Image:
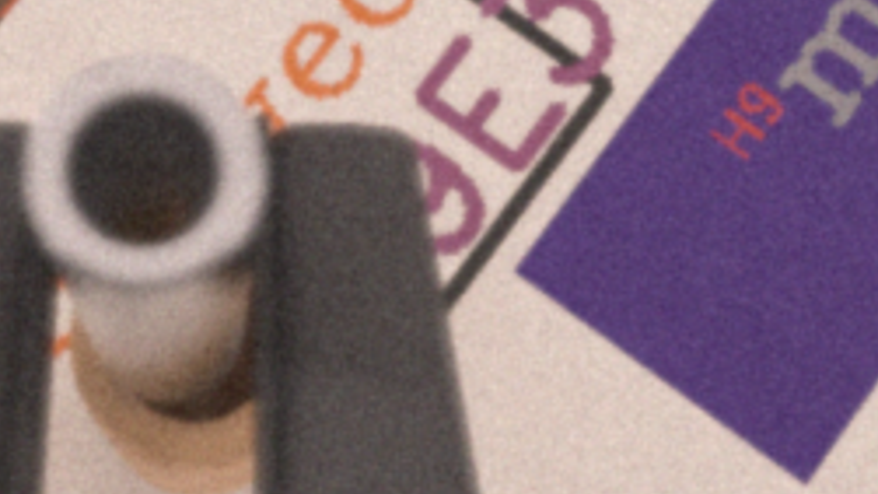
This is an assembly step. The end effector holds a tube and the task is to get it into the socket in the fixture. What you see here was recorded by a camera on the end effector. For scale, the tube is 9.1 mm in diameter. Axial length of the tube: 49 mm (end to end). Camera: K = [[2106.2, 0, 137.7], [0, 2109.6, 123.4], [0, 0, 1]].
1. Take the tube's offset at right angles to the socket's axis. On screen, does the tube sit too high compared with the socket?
Yes
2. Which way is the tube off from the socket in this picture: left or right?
left
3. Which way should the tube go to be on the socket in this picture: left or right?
right
